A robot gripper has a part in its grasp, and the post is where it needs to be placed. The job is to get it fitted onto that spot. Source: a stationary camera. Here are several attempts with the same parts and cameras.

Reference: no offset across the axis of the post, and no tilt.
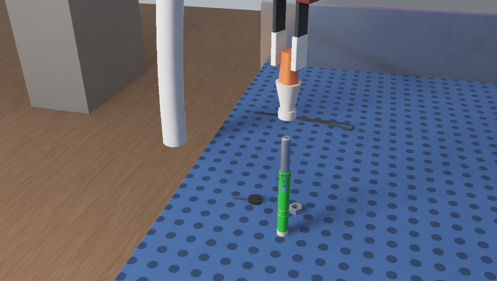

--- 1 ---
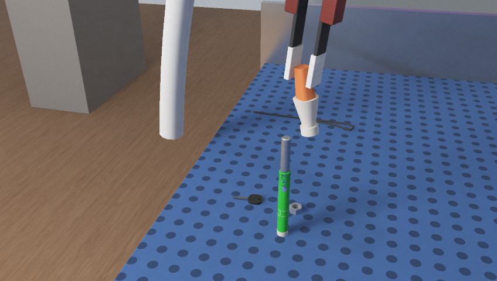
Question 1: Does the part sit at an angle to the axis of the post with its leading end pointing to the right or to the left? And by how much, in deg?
right, 10 degrees
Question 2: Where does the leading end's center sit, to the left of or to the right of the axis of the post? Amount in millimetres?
right, 26.9 mm
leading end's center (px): (310, 133)
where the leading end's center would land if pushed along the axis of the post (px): (309, 143)
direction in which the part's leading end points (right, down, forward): [0.16, 0.90, 0.41]

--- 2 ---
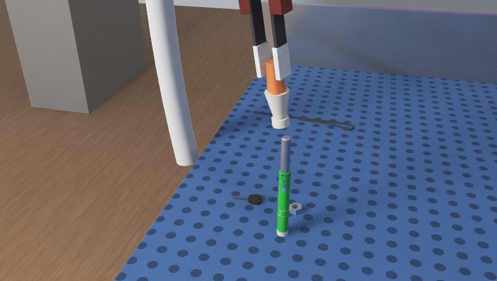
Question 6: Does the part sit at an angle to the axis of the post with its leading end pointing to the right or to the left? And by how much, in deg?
right, 8 degrees
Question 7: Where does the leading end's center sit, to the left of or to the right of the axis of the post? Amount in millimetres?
left, 6.5 mm
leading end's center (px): (281, 124)
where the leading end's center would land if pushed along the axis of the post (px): (280, 134)
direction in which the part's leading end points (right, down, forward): [0.14, 0.87, 0.47]

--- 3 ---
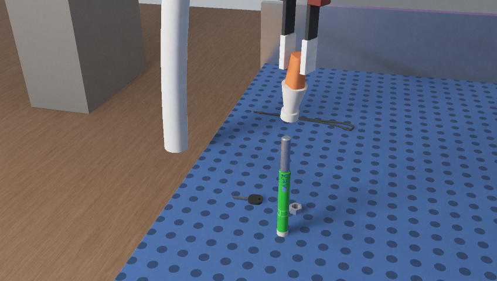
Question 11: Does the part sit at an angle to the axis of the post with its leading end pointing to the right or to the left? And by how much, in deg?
left, 6 degrees
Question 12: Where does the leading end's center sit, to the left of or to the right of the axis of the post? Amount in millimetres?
right, 2.5 mm
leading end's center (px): (289, 117)
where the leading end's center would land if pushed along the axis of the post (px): (288, 137)
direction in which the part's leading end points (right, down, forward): [-0.09, 0.80, 0.59]

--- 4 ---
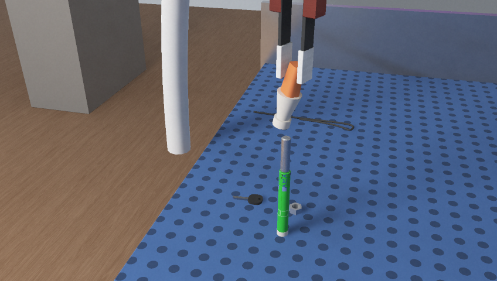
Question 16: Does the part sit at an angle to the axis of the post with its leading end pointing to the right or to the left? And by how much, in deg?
left, 12 degrees
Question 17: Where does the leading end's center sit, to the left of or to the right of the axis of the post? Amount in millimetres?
left, 6.7 mm
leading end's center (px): (280, 124)
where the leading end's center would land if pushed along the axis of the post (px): (280, 135)
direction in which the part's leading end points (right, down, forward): [-0.19, 0.81, 0.56]

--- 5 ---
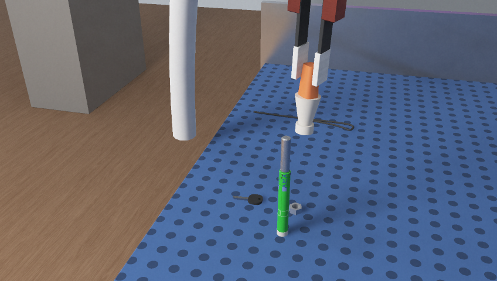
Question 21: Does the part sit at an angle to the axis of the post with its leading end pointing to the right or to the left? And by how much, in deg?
left, 3 degrees
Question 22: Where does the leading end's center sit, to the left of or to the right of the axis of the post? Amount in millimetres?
right, 20.0 mm
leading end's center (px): (304, 131)
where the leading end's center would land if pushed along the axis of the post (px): (303, 143)
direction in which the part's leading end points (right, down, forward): [-0.05, 0.90, 0.43]
